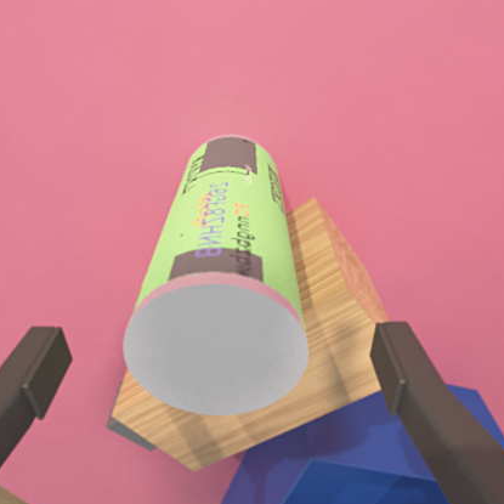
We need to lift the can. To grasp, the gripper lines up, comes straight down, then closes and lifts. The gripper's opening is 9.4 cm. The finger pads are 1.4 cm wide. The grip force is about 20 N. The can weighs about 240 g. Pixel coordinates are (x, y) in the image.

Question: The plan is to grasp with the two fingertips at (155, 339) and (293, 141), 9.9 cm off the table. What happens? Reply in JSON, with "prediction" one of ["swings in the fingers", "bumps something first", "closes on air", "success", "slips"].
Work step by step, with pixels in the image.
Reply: Way in: clear.
The fingers overlap it by 3.5 cm from their tips.
Width at the pads: 5.4 cm
Once gripped, the pads press on it about 5° from head-on.
Weight: about 240 g
Center of mass: (226, 239), 0.9 cm horizontally from the middle of where it's gripped
The pads can hold that.
Answer: {"prediction": "success"}
